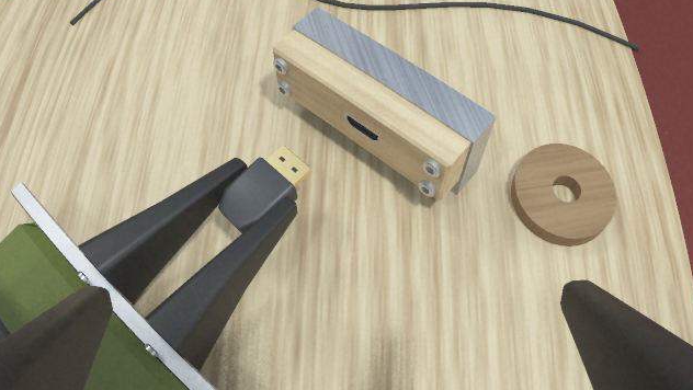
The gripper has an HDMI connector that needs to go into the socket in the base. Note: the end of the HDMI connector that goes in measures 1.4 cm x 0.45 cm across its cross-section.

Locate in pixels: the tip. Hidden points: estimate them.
(298, 159)

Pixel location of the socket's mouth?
(362, 128)

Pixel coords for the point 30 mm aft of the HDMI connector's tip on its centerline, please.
(234, 218)

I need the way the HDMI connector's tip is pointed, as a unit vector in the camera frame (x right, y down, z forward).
[0.69, -0.67, 0.26]

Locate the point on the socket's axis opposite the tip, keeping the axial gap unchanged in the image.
(317, 172)

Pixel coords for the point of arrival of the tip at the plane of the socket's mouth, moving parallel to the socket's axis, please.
(342, 117)

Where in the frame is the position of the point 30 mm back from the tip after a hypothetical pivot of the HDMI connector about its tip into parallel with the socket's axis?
(237, 218)

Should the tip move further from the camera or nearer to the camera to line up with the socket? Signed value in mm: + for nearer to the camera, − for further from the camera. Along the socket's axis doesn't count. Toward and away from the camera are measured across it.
5.0

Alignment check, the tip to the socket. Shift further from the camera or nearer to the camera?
nearer

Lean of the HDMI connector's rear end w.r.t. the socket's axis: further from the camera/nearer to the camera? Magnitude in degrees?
further, 6°

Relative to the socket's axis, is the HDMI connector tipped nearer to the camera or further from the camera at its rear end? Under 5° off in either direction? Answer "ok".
further

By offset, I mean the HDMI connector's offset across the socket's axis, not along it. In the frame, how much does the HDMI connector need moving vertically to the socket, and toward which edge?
7.9 mm, toward the bottom edge

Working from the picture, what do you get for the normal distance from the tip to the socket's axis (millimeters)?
9.4 mm
